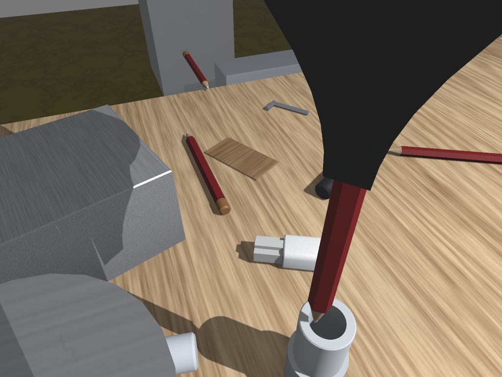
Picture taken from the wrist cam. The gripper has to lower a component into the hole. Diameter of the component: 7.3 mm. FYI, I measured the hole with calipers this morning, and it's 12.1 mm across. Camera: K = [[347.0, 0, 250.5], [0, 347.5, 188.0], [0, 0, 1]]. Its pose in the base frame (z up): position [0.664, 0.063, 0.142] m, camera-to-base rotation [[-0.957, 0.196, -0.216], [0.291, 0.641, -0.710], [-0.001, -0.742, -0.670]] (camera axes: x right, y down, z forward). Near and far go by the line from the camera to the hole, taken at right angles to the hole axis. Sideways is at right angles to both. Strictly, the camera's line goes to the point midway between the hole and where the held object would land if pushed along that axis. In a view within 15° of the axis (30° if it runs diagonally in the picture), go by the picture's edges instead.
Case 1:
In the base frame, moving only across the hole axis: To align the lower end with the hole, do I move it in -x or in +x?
-x
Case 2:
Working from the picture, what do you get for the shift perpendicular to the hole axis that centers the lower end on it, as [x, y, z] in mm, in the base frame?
[-4.0, 0.8, 0.0]
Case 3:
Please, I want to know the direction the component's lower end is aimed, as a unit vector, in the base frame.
[0.03, 0.03, -1.00]
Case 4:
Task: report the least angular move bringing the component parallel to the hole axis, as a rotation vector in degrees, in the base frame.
[-2, 2, 0]
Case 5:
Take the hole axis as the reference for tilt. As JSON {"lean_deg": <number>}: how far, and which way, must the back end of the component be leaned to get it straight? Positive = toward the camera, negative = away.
{"lean_deg": 3}
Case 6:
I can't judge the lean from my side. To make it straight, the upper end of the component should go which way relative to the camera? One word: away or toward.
toward
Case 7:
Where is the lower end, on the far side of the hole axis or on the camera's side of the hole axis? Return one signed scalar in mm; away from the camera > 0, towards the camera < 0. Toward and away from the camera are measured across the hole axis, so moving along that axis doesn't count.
-2
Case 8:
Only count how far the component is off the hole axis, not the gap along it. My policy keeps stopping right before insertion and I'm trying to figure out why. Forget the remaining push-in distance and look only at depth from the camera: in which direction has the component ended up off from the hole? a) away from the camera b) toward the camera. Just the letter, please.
b
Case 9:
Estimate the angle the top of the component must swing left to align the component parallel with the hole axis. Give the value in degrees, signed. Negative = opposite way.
0
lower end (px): [314, 321]
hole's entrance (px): [327, 320]
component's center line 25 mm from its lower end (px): [327, 273]
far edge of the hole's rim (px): [331, 305]
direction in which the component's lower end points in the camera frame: [-0.02, 0.77, 0.64]
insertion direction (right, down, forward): [0.00, 0.74, 0.67]
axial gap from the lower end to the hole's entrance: 0 mm
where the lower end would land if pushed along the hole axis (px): [314, 322]
